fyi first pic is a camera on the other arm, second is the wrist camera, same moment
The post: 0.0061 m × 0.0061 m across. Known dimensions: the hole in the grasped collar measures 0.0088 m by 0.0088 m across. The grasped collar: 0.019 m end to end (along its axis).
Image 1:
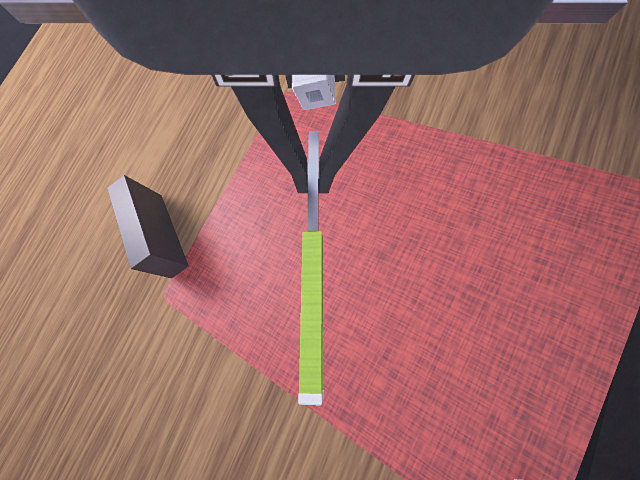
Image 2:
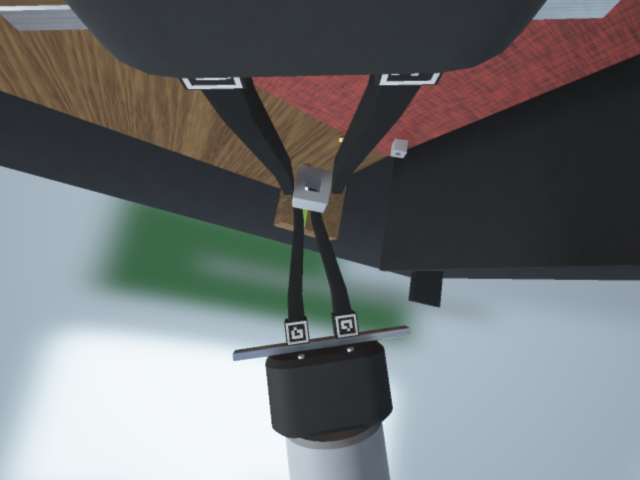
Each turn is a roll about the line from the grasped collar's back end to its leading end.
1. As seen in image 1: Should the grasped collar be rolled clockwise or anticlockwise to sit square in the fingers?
Clockwise
